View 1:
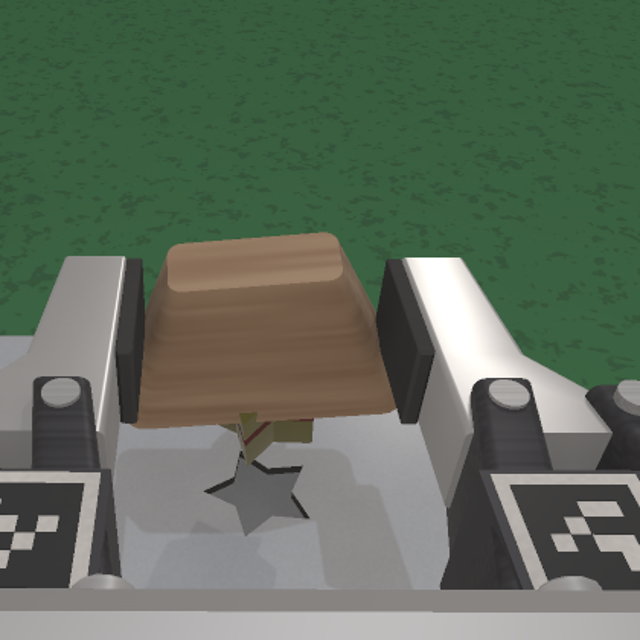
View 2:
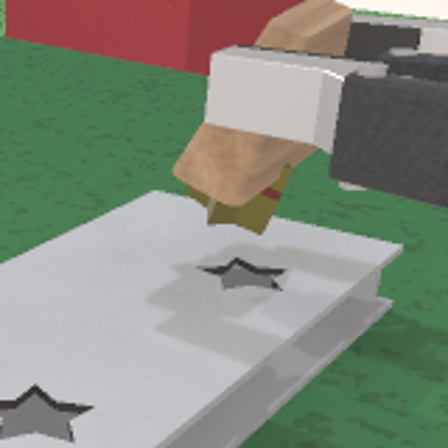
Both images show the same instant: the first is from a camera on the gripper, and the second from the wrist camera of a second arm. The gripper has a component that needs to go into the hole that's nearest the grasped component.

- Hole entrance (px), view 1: [260, 491]
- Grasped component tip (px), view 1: [261, 416]
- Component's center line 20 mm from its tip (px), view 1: [258, 364]
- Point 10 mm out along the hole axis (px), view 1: [263, 457]
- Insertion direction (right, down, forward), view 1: [0.00, 0.79, 0.62]
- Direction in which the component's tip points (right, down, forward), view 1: [0.09, 0.55, 0.83]
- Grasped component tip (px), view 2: [228, 209]
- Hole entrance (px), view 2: [245, 274]
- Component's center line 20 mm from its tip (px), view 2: [260, 136]
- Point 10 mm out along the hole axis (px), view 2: [250, 235]
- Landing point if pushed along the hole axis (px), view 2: [221, 268]
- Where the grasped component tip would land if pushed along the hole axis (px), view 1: [257, 469]

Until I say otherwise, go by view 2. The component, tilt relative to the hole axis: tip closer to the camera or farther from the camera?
Farther

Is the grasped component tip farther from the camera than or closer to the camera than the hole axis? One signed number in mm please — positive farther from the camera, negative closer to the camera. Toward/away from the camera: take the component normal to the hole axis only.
2.1

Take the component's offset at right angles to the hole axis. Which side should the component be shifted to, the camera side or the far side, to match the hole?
The camera side, 2.1 mm.

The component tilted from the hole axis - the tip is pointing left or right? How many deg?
14° left

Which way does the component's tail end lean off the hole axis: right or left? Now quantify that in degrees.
14° right

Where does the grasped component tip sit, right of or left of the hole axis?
Left

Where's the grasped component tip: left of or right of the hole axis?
Left

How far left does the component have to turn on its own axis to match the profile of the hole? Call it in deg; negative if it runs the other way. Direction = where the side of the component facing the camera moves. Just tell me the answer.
1

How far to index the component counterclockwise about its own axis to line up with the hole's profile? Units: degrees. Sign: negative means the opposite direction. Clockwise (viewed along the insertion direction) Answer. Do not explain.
-1

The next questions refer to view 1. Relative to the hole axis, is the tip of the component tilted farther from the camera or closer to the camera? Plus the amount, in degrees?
19° farther

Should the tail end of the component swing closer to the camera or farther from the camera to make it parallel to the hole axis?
Farther
